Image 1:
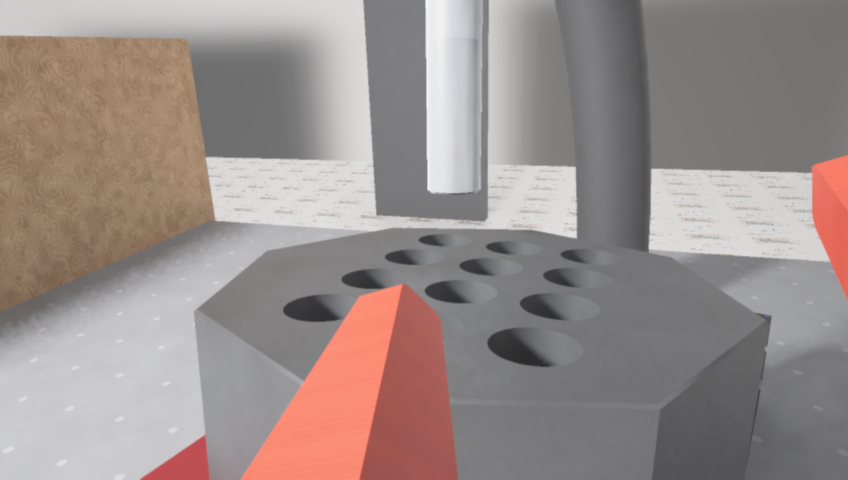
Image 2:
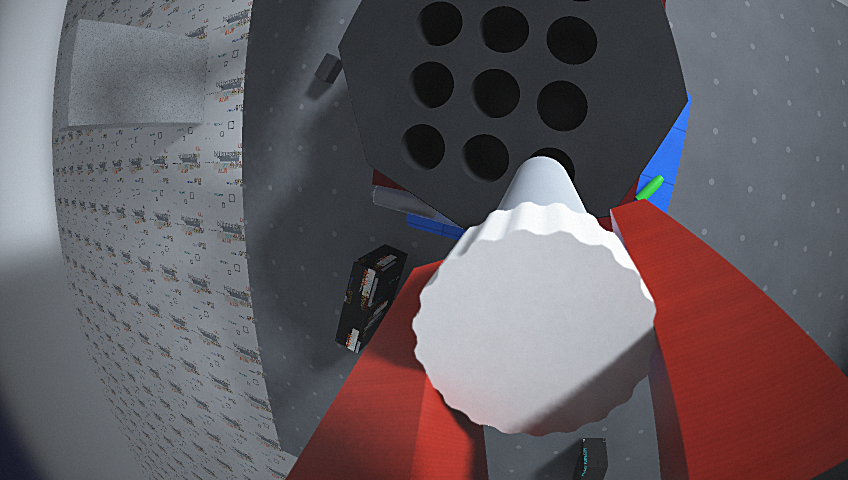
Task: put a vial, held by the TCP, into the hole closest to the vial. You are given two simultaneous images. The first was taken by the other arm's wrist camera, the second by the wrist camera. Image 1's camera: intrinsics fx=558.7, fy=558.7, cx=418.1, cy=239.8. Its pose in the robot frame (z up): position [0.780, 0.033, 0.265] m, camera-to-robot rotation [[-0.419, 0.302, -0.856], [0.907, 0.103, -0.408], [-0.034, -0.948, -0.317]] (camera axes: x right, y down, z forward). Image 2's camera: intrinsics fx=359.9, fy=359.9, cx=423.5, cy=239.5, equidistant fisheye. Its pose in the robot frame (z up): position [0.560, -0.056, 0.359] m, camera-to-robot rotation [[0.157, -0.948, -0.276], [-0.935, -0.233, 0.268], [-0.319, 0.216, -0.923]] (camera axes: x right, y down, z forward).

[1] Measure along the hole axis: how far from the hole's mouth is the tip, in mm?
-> 22.5 mm

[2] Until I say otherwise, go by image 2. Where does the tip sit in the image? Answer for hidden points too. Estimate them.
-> [541, 184]

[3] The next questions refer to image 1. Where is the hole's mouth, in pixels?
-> [444, 240]

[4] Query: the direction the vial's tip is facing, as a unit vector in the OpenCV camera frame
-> [0.01, 0.97, 0.23]

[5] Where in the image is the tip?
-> [454, 191]

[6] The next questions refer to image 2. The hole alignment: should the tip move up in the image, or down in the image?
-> Up

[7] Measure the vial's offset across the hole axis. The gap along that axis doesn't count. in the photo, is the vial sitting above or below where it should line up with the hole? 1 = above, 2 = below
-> 2

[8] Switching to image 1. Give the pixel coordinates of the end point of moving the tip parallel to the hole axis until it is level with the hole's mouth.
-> [453, 239]

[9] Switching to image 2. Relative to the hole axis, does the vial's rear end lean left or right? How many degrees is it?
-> Right, 1°

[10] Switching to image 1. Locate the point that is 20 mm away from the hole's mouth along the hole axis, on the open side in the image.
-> [445, 197]

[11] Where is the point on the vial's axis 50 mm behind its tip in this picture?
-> [454, 76]

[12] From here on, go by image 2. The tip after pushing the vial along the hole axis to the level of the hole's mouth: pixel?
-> [542, 176]

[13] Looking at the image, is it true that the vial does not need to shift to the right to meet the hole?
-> No

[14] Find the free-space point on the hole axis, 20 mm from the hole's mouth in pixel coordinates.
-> [550, 178]

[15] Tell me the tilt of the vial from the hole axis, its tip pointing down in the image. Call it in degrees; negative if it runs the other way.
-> 0

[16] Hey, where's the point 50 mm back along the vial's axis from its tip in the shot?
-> [541, 212]

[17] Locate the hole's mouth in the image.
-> [549, 172]
